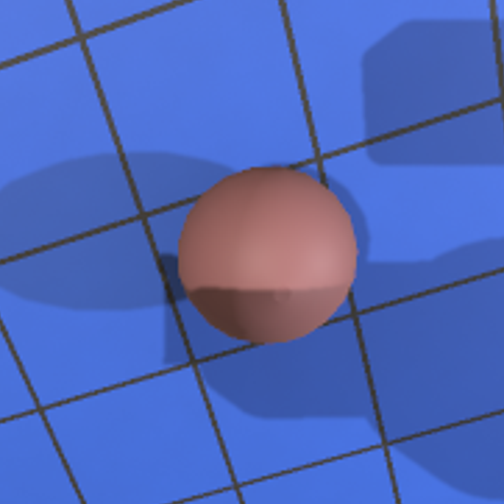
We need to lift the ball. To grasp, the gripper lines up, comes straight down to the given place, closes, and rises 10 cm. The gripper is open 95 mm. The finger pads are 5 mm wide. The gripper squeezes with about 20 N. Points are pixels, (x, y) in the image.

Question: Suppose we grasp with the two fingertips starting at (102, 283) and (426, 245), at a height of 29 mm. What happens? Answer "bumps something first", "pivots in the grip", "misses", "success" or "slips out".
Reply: success
